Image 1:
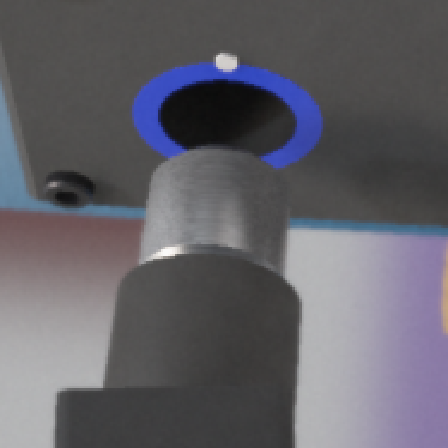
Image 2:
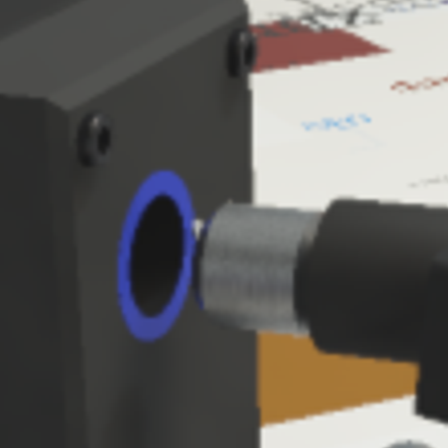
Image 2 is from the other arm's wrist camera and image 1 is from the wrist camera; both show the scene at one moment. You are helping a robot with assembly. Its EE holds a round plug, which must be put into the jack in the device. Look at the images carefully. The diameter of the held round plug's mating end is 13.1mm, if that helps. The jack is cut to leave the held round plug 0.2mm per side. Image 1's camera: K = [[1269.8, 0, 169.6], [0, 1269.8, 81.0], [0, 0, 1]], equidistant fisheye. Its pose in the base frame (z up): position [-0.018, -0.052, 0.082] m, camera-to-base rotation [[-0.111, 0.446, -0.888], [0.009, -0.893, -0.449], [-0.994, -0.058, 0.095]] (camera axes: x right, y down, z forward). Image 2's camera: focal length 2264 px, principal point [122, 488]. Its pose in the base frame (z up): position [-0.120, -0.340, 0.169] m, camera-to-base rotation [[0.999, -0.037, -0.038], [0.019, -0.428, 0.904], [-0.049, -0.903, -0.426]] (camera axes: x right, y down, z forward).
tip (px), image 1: [222, 174]
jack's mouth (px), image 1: [227, 121]
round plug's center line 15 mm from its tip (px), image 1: [208, 313]
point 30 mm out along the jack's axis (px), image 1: [198, 411]
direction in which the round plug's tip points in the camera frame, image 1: [0.11, -0.76, 0.64]
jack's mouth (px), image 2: [157, 256]
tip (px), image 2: [207, 262]
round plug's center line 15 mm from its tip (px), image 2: [341, 276]
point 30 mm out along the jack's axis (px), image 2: [420, 289]
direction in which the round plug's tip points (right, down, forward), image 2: [-0.91, -0.13, 0.39]
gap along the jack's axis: 6.0 mm
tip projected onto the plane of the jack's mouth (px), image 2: [156, 256]
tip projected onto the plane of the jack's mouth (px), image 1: [227, 122]
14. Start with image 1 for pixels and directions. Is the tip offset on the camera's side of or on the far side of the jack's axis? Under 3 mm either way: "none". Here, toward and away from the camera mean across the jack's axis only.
none
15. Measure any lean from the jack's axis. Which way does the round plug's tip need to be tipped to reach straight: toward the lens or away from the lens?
Toward the lens, by 3.4°.
